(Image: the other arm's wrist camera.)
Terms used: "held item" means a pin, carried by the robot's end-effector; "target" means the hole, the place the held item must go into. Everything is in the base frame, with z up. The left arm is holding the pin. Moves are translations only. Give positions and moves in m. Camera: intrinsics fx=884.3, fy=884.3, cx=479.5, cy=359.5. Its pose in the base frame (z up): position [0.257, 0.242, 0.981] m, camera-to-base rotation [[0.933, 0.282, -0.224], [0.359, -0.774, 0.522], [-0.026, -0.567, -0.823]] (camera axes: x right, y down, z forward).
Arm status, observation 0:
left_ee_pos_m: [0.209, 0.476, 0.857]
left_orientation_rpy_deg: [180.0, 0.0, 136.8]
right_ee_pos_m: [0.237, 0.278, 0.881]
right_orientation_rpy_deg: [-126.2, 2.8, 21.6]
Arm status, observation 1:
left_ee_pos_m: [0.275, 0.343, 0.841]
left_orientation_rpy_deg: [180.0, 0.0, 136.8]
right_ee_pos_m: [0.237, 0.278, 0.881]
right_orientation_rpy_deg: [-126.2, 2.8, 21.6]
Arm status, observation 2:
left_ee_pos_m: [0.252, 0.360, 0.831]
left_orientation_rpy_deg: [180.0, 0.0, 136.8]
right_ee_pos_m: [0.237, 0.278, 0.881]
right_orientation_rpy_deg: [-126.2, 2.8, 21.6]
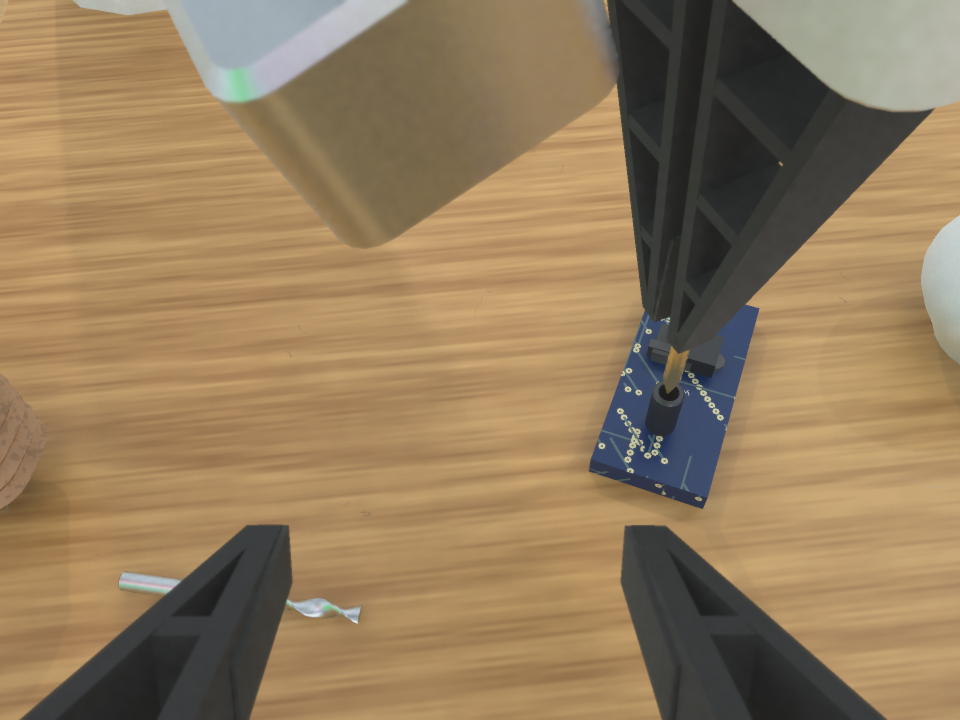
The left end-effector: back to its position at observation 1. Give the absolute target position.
[0.275, 0.343, 0.841]
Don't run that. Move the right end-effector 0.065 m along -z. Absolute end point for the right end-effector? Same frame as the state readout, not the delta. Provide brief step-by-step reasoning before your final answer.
Now at [0.237, 0.278, 0.881]
Move by [0.000, 0.000, -0.065]
x: 0.237 + 0.000 = 0.237
y: 0.278 + 0.000 = 0.278
z: 0.881 - 0.065 = 0.816
=> [0.237, 0.278, 0.816]
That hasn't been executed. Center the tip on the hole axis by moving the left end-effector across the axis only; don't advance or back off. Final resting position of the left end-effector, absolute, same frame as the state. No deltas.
[0.252, 0.360, 0.831]
